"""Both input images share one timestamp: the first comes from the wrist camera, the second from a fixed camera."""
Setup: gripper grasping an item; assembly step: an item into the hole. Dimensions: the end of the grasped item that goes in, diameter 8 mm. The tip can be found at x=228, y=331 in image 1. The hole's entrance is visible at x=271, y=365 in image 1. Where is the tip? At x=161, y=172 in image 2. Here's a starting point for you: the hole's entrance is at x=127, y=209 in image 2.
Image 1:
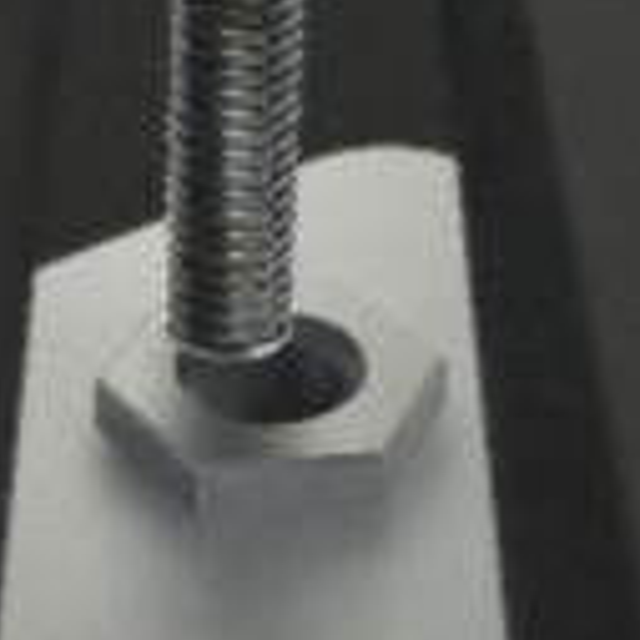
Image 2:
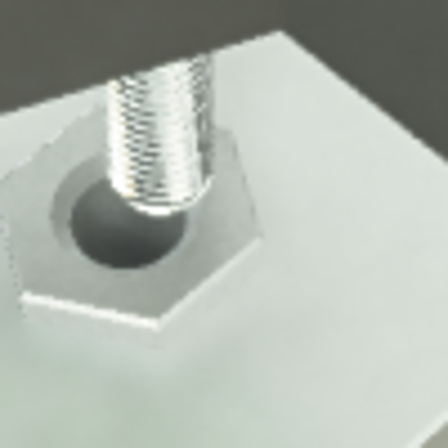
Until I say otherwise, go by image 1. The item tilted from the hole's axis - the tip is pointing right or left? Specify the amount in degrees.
2° left

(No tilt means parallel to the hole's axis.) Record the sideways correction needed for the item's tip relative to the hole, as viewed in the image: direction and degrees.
Right, 2°

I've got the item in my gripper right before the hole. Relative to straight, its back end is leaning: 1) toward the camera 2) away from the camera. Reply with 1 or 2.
2

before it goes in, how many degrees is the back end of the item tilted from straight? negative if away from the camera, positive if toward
-4°

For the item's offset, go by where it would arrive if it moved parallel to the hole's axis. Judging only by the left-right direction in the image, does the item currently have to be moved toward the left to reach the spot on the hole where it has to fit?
No

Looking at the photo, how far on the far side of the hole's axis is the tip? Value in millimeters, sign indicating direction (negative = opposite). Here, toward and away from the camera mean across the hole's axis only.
2.9
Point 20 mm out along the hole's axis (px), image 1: x=272, y=66
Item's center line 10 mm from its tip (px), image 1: x=232, y=179
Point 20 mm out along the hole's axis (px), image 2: x=97, y=46
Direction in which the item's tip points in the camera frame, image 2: [-0.02, 0.57, 0.82]
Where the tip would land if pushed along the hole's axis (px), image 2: x=161, y=176
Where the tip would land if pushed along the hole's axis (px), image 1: x=228, y=337
